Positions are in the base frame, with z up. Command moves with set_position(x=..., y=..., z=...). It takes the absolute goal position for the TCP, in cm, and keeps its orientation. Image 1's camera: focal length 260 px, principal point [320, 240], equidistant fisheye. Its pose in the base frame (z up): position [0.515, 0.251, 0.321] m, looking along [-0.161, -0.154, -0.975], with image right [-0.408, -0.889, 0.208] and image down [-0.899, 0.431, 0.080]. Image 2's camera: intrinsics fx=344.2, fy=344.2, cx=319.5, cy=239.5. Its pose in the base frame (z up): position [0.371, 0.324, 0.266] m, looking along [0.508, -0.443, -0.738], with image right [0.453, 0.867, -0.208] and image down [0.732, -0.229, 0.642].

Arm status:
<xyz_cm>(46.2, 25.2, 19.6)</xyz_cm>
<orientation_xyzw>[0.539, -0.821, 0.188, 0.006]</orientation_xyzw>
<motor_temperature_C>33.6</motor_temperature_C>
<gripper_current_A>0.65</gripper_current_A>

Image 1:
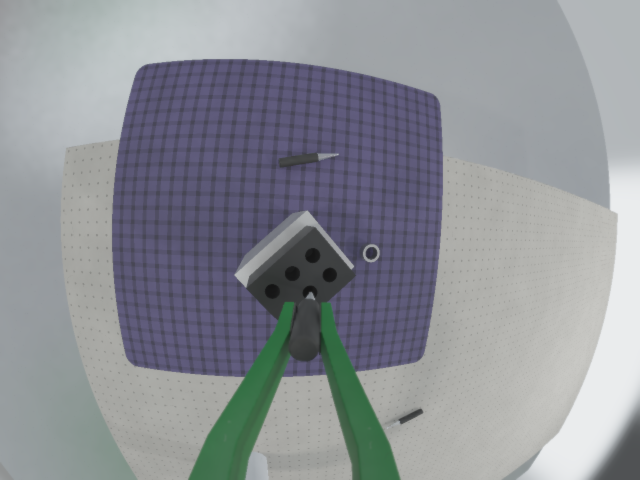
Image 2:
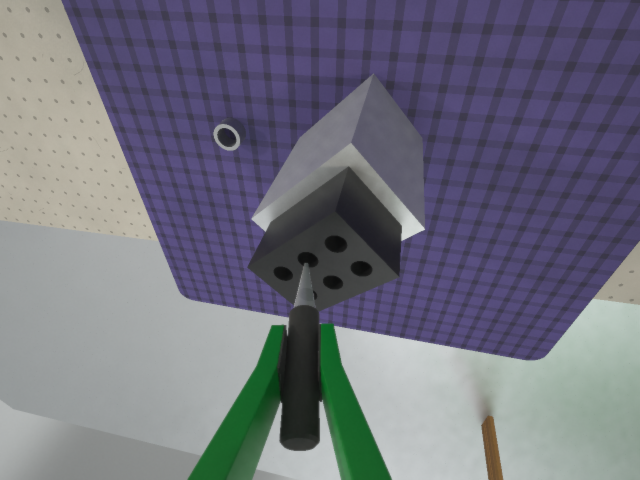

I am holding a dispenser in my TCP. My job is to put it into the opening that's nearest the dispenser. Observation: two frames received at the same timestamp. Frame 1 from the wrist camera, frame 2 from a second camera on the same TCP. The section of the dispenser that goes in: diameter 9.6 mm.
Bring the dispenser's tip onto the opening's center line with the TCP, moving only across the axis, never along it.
set_position(x=46.2, y=25.2, z=19.6)
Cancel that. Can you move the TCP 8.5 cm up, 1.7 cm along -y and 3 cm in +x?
set_position(x=49.2, y=23.5, z=28.1)
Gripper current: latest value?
0.65 A
